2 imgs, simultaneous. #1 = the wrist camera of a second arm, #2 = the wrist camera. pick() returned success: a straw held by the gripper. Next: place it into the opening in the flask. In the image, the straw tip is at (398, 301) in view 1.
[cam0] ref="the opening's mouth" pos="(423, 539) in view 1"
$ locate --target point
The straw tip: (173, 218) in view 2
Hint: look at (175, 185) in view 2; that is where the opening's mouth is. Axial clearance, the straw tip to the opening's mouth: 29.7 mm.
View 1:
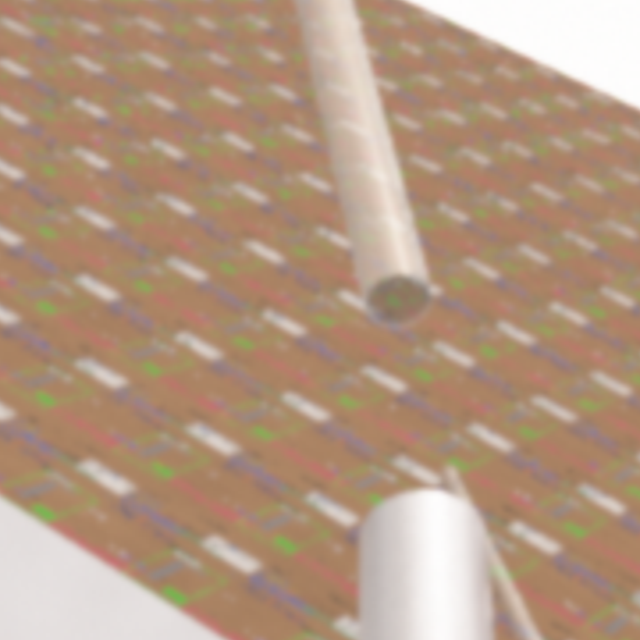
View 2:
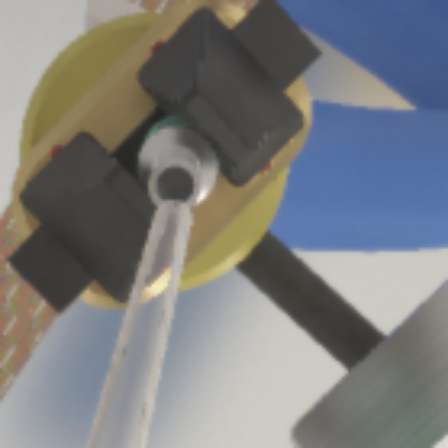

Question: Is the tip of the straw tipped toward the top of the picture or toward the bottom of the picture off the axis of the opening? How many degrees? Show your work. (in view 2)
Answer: Tip at (173, 218)
50 mm back along its center line: (147, 319)
If it were straight, that would be at (168, 264)
The difference has a component of 55.6 px toward the bottom of the picture
At about 7.77 px/mm, that's 55.6 / 7.77 = 7.2 mm
Its back end leans asin(7.2 / 50) = 8° that way, so its tip points toward the top of the picture
Final answer: 8 degrees up

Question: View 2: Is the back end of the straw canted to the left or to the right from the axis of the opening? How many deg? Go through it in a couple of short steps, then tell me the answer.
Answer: Tip at (173, 218)
50 mm back along its center line: (147, 319)
If it were straight, that would be at (168, 264)
The difference has a component of 19.7 px to the left
At about 7.71 px/mm, that's 19.7 / 7.71 = 2.6 mm
Its back end leans asin(2.6 / 50) = 3° that way, so its tip points to the right
Final answer: 3 degrees left

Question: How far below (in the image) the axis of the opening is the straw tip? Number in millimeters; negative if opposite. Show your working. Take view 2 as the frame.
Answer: Tip at (173, 218), opening at (175, 185)
Gap along the axis ≈ 29.7 mm
Pushed straight in, it lands at (175, 198)
Its miss has a component of 12.6 px toward the bottom of the picture
Scale that way ≈ 5.74 px/mm
Offset = 12.6 / 5.74 = 2.2 mm
Final answer: 2.2
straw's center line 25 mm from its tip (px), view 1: (360, 147)
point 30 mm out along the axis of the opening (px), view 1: (416, 313)
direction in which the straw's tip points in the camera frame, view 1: [0.23, 0.73, -0.64]
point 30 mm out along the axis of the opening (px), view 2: (172, 204)
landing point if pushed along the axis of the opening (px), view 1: (402, 524)

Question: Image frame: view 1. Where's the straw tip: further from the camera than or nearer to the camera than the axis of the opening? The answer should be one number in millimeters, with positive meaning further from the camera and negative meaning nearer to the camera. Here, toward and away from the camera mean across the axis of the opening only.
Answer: -1.5

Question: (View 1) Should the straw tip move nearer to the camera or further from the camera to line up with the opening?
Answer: further
